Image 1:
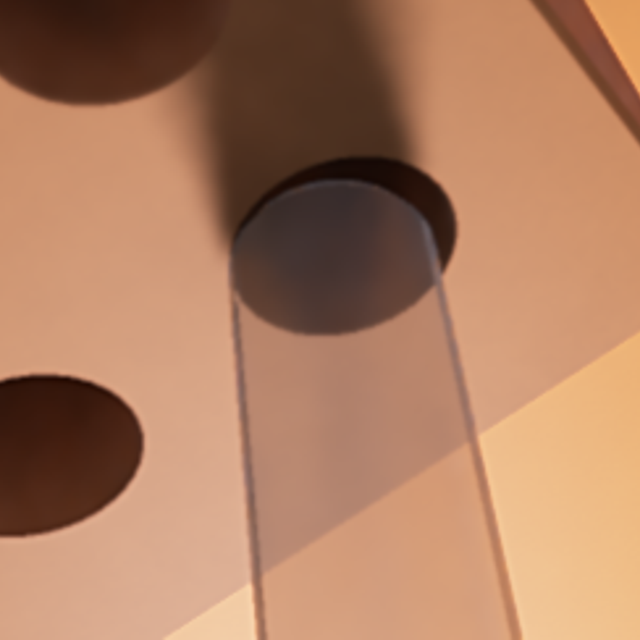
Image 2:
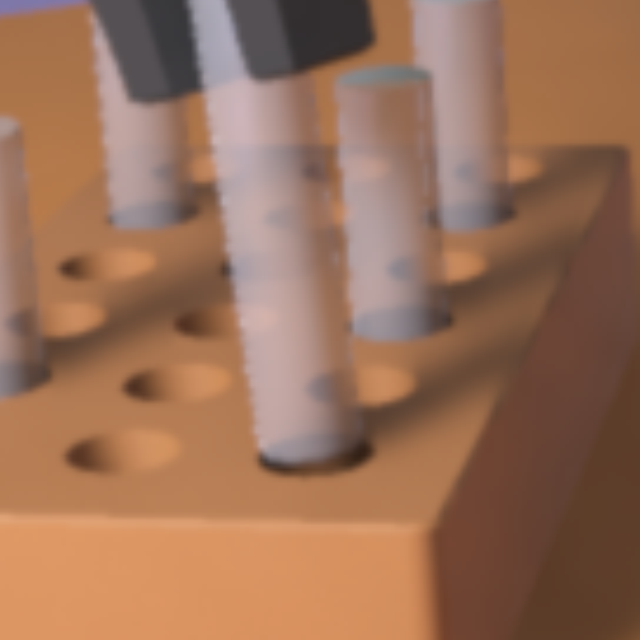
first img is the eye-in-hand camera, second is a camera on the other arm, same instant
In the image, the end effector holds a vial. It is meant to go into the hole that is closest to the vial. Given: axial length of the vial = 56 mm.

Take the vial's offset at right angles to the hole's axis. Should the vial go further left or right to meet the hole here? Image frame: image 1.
right
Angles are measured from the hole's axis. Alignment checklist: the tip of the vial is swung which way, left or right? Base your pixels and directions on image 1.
right
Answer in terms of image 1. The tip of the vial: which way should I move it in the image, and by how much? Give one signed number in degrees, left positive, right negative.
6°
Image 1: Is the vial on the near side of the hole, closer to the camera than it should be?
Yes
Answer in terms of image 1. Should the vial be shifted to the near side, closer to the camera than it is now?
No
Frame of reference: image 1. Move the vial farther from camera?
Yes
